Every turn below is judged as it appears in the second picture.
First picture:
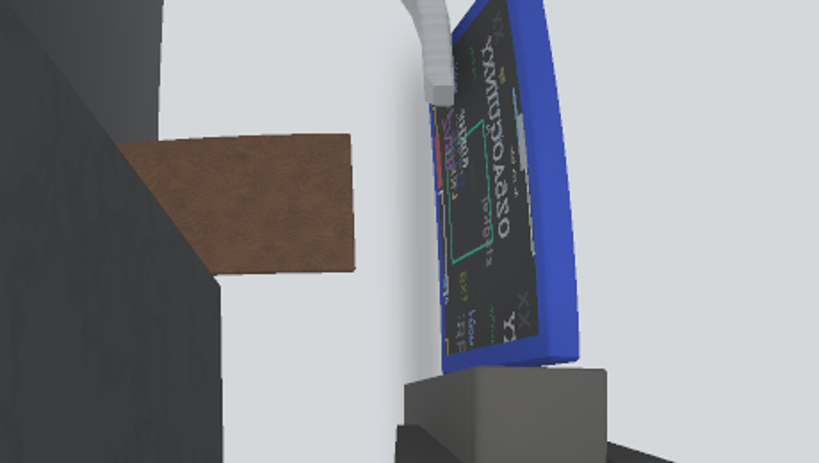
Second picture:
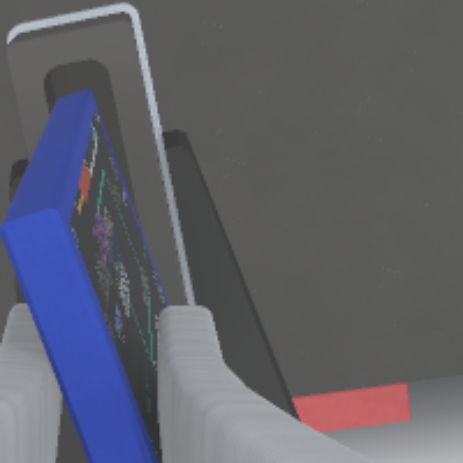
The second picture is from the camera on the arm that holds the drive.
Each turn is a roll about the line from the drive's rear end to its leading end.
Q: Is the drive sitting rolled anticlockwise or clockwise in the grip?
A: anticlockwise
